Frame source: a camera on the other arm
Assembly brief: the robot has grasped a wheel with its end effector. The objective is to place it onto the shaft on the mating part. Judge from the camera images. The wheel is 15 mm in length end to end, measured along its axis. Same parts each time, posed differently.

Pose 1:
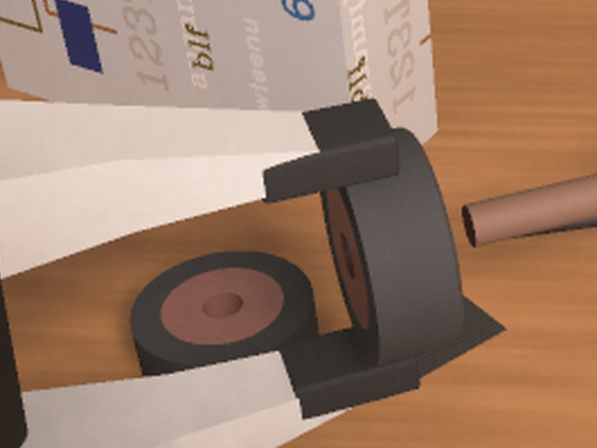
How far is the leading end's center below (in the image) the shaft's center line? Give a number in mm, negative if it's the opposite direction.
0.0
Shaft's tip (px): x=468, y=226
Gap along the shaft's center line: 7.4 mm

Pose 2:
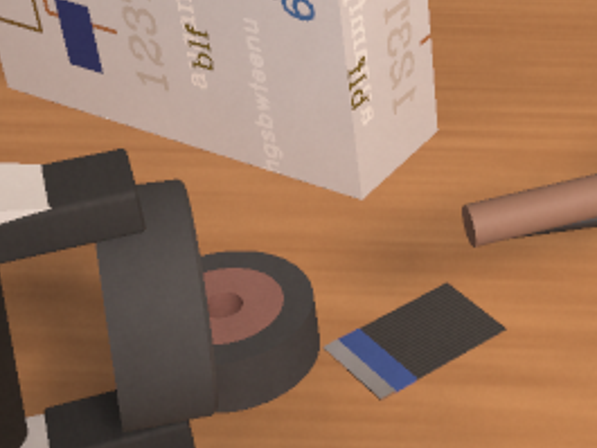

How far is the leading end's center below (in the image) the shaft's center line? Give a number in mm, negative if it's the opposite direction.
+0.9
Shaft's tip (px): x=468, y=226
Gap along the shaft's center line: 48.5 mm

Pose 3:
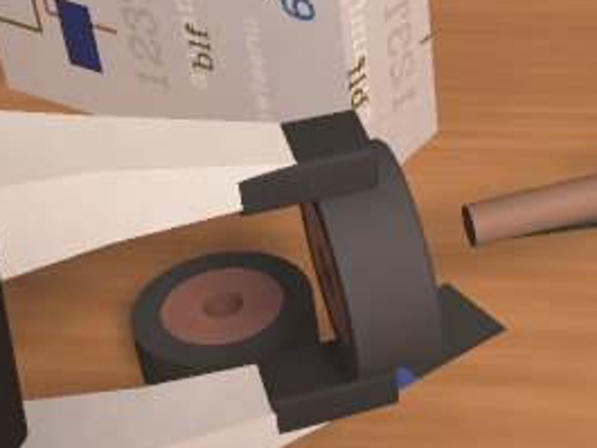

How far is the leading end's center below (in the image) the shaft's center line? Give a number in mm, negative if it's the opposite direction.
+1.1
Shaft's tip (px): x=468, y=226
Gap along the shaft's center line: 11.8 mm

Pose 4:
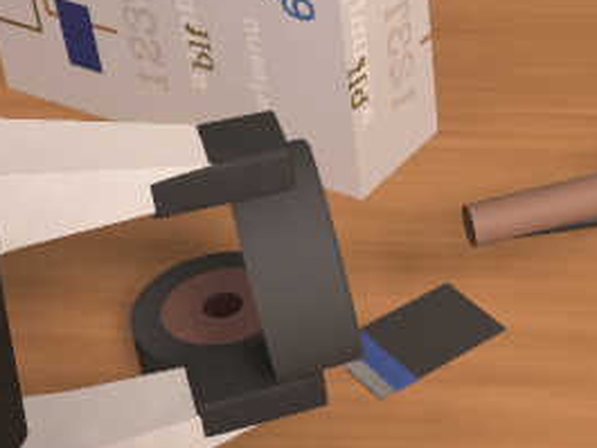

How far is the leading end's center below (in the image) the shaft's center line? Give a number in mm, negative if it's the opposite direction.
-1.8
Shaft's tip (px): x=468, y=226
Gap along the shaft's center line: 24.2 mm

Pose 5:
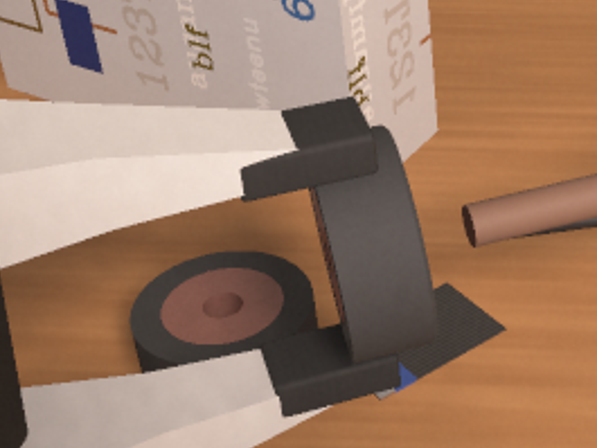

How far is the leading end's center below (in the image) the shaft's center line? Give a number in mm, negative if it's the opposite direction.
-1.3
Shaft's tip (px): x=468, y=226
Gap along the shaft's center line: 10.4 mm

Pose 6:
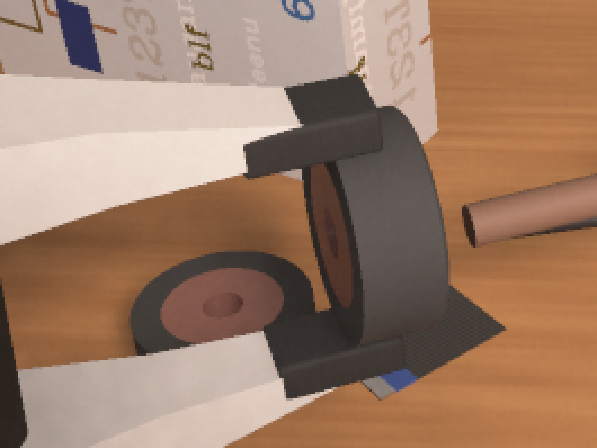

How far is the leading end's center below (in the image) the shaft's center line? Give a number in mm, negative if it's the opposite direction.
-4.1
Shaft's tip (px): x=468, y=226
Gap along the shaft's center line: 9.6 mm

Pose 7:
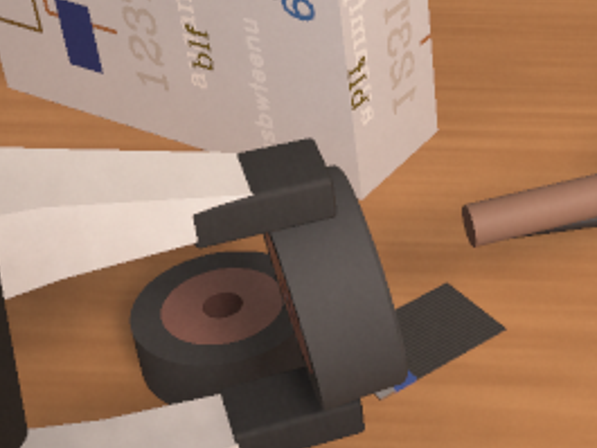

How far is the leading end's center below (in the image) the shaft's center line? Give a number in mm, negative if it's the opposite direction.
+4.1
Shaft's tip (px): x=468, y=226
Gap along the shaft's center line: 19.4 mm

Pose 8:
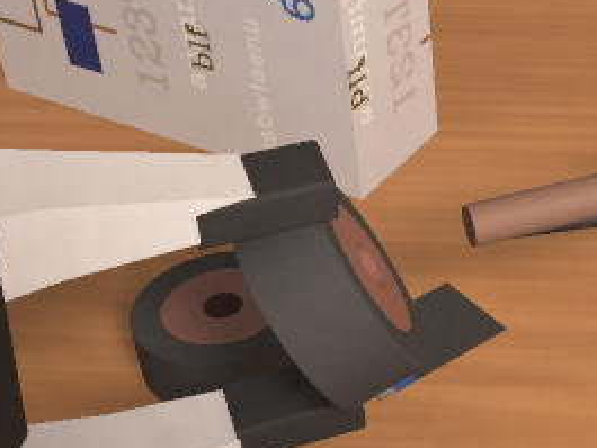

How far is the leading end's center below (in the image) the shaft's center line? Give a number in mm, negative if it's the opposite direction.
+2.9
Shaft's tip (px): x=468, y=226
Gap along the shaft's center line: 19.3 mm
